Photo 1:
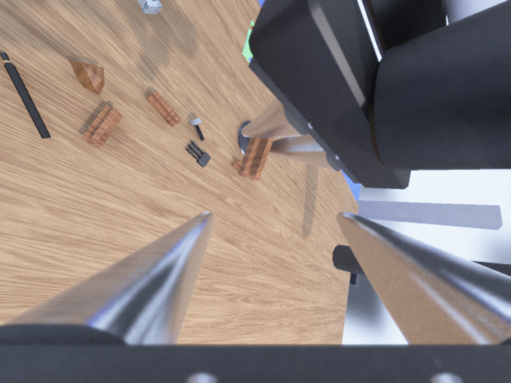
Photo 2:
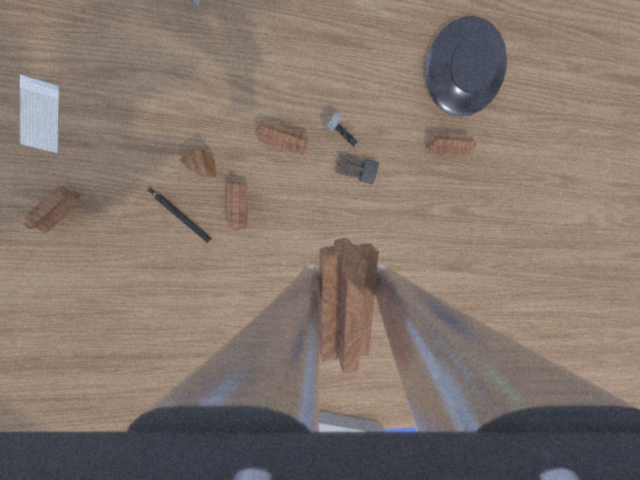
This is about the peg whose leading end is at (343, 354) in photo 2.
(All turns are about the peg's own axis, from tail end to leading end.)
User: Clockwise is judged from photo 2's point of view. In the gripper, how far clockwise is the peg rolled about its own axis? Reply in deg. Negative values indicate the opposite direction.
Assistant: -10
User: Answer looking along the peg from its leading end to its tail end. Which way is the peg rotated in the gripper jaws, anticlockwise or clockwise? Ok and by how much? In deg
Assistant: 10 deg clockwise
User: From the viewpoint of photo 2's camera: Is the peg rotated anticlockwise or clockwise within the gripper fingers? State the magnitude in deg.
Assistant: 10 deg anticlockwise
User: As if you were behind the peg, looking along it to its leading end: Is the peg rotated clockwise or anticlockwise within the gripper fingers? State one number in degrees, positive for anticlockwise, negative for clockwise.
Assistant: +10
